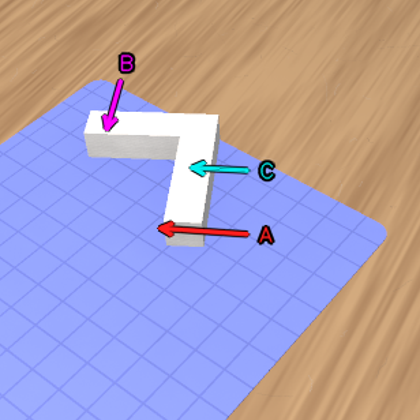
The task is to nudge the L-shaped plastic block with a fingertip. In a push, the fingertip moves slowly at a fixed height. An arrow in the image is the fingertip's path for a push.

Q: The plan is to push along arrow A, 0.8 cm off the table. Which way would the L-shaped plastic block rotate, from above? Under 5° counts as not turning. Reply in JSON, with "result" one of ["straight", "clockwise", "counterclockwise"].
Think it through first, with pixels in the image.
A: The push goes from (246, 234) to (160, 228).
In the image, it goes mostly left.
The center of mass is at (170, 160).
The push's line passes below the center of mass.
Pushing left, below the center of mass, turns it clockwise.
Answer: {"result": "clockwise"}
